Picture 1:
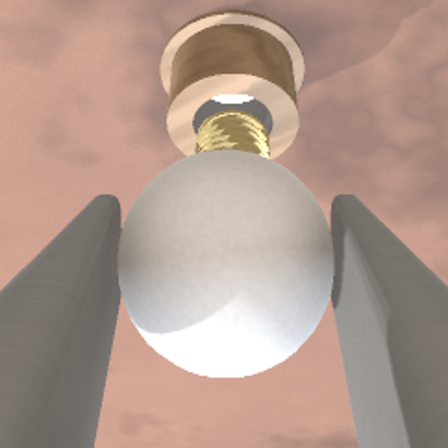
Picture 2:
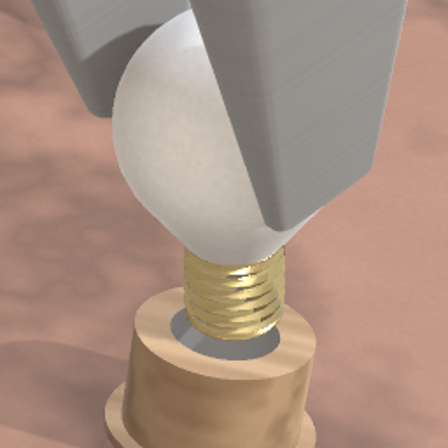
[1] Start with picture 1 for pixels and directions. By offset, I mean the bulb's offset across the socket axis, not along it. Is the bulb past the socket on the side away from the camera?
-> Yes
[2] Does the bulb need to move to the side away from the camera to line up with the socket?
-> No
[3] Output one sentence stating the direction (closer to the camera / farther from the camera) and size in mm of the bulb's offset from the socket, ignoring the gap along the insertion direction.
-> The bulb is 1 mm farther from the camera.
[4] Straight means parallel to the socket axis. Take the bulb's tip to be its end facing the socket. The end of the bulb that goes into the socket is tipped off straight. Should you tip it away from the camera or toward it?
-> toward
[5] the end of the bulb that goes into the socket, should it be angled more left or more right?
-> left
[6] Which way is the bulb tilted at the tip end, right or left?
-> Right
